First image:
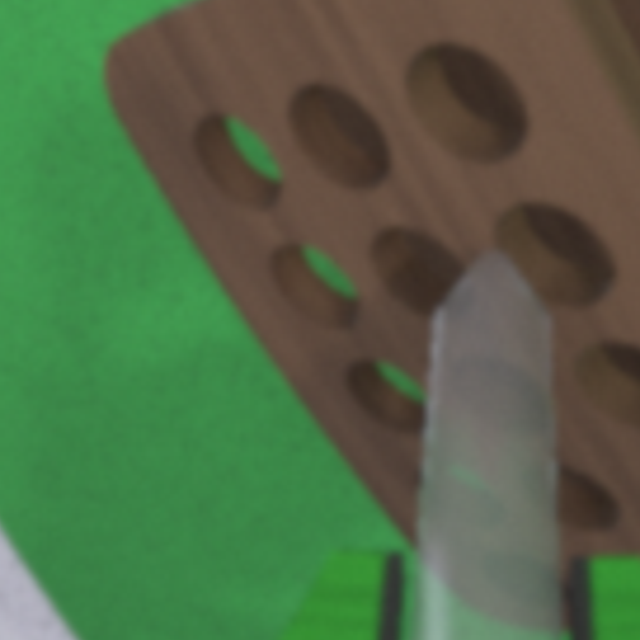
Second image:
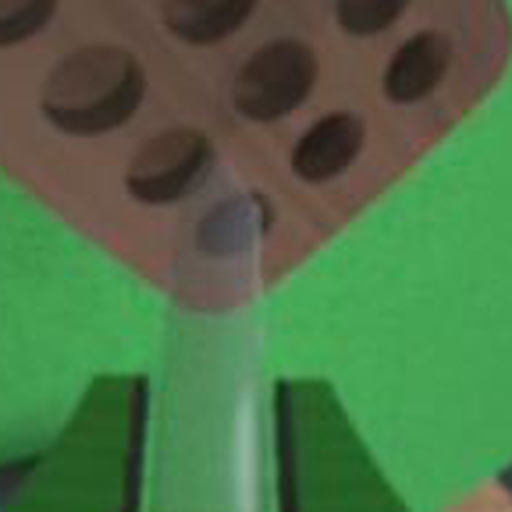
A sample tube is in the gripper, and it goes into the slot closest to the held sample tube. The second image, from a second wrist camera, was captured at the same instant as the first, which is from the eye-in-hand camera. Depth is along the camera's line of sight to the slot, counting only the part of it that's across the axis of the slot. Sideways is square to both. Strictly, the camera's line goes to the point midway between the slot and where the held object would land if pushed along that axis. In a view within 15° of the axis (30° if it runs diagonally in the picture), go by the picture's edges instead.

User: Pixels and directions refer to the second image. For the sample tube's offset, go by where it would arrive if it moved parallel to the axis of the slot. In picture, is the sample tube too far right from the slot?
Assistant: Yes

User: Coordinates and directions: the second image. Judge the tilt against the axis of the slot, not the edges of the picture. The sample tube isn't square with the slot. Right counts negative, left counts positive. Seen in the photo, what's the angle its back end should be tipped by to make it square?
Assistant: -25°

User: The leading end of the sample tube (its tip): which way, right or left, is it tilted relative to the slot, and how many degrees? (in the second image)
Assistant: Right, 25°
